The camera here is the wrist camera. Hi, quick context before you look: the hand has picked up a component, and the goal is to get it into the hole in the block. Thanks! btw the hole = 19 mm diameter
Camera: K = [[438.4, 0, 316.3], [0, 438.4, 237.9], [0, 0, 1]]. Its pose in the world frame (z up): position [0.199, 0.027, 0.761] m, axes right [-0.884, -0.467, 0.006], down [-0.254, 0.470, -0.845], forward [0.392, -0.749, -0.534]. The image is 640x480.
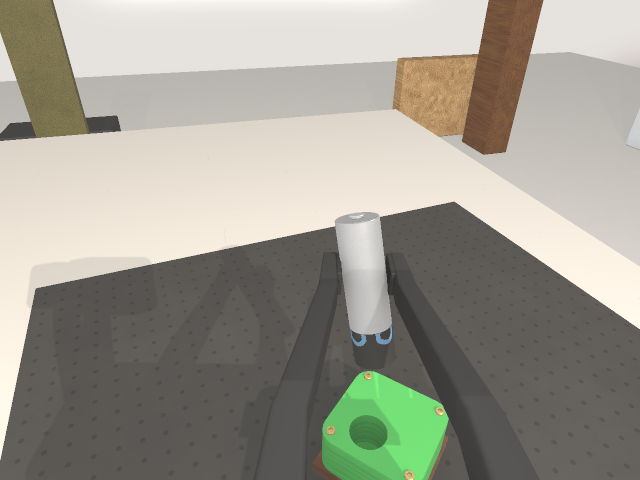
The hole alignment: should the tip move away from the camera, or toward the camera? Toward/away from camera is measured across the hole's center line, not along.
toward

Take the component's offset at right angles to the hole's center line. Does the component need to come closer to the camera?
Yes.

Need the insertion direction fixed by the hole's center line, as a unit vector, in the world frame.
[0.00, 0.00, -1.00]

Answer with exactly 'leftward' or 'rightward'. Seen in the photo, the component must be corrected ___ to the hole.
rightward

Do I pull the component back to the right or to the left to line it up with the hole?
right

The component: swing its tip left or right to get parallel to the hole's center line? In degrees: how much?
12 deg left

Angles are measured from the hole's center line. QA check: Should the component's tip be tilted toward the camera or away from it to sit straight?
The tip should be tilted 14° away from the camera.

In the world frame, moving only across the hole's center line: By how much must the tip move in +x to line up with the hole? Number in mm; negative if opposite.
-1.9

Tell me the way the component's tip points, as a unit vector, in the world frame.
[-0.27, 0.17, -0.95]
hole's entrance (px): [368, 431]
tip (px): [375, 358]
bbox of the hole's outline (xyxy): [349, 415, 387, 449]
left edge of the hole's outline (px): [349, 428]
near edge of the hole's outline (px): [366, 449]
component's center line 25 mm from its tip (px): [368, 307]
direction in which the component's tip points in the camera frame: [0.15, 0.95, 0.27]
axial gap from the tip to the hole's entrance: 47.4 mm
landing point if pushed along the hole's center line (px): [367, 424]
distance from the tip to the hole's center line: 4.2 mm
